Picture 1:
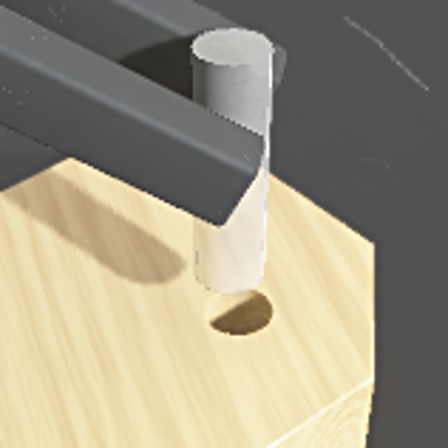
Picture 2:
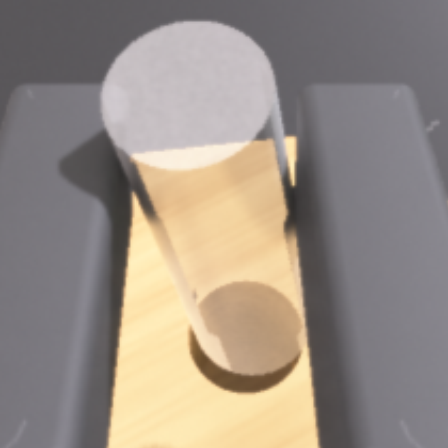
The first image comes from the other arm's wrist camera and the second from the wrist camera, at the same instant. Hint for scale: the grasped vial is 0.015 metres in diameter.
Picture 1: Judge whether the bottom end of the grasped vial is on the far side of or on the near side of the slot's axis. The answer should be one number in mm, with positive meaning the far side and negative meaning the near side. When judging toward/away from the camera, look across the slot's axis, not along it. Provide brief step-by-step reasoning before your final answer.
Picture 1: lower end at (228,275), slot at (238,310)
Picture 2: lower end at (254,317), slot at (245,335)
Let g be the gap along the axis, d the offset away from picture 1's camera, and s the offset to the right in picture 1
s ≈ -2.1 mm
In picture 1 it looks 7.6 mm out along the axis: 0.72 g + 0.69 d = 7.6
In picture 2 it looks 1.1 mm across the axis (right is positive): -0.99 d - 0.15 s = 1.1
Solving: g = 11.3 mm, d = -0.8 mm
So: -0.8

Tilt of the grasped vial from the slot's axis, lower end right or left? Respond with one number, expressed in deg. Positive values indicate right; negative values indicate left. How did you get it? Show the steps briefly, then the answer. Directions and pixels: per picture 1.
Lower end at (228,275)
50 mm back along its center line: (232,57)
If it were straight, that would be at (229,72)
The difference has a component of 3.0 px right
At about 5.42 px/mm, that's 3.0 / 5.42 = 0.6 mm
Its top leans asin(0.6 / 50) = 1° that way, so its lower end points left
So: -1

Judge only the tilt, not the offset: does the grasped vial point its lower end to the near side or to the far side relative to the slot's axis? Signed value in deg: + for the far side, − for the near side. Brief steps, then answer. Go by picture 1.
Lower end at (228,275)
50 mm back along its center line: (232,57)
If it were straight, that would be at (229,72)
The difference has a component of 15.4 px to the far side
At about 3.02 px/mm, that's 15.4 / 3.02 = 5.1 mm
Its top leans asin(5.1 / 50) = 6° that way, so its lower end points to the near side
So: -6
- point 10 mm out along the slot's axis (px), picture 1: (238,277)
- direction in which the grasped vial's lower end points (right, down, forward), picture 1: [0.01, 0.72, 0.70]
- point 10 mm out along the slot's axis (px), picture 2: (244,306)
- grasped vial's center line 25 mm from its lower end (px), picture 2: (228,230)
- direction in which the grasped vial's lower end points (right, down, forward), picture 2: [0.14, 0.57, 0.81]
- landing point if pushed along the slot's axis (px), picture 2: (254,349)
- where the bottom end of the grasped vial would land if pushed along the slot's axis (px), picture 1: (228,313)

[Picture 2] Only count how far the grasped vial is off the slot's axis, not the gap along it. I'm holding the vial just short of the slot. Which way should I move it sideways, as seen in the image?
Left.

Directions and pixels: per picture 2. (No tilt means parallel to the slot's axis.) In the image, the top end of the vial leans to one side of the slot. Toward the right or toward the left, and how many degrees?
Toward the left, 6°
